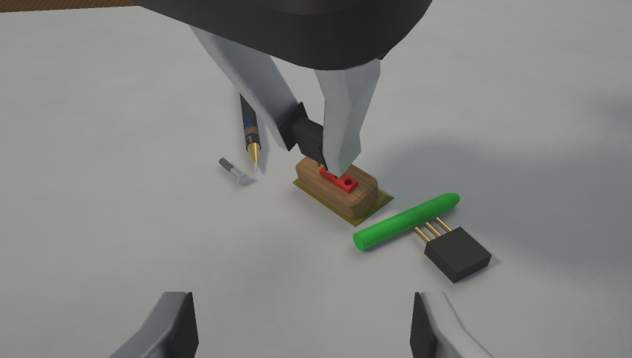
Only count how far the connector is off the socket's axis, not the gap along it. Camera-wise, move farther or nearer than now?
Farther
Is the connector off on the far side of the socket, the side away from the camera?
No
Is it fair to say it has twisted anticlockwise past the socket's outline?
Yes
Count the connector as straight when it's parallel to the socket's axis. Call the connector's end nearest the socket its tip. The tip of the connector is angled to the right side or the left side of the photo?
It is angled to the right side.
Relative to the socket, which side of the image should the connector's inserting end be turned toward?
Left
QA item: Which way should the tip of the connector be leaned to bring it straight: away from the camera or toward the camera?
The tip should be leaned 6° toward the camera.
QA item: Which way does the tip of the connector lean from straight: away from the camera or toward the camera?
The tip leans 6° away from the camera.
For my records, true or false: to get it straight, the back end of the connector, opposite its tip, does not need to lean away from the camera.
False
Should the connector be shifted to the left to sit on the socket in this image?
No
